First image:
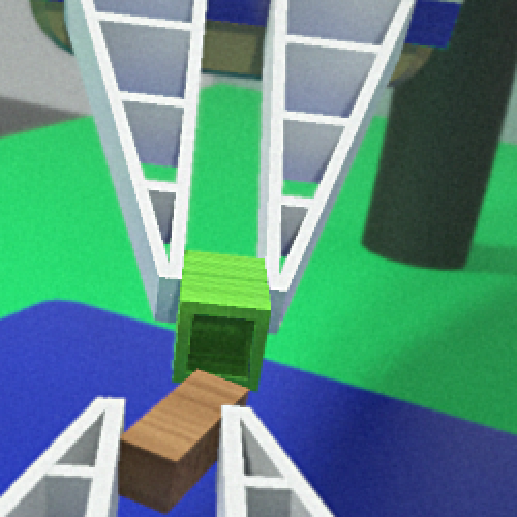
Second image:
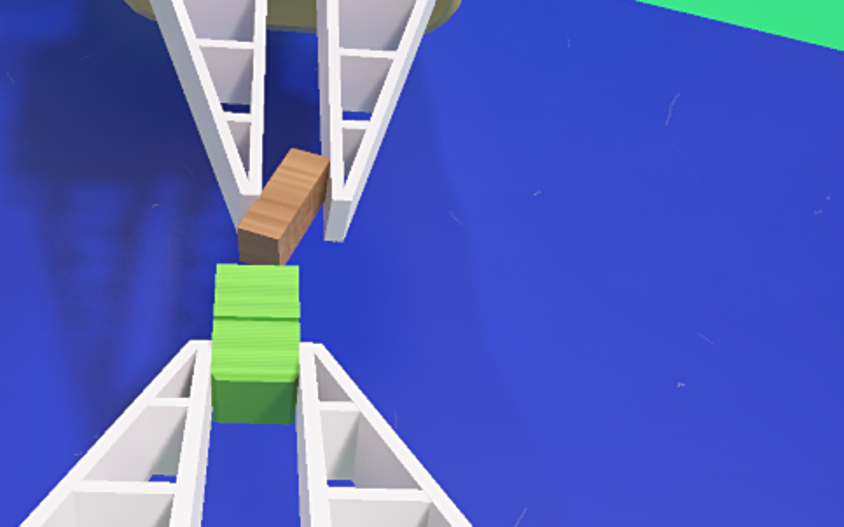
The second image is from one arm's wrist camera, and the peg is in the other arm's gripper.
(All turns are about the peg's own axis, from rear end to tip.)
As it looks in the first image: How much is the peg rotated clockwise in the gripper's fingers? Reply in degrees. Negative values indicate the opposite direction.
7

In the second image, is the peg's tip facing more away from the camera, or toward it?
toward
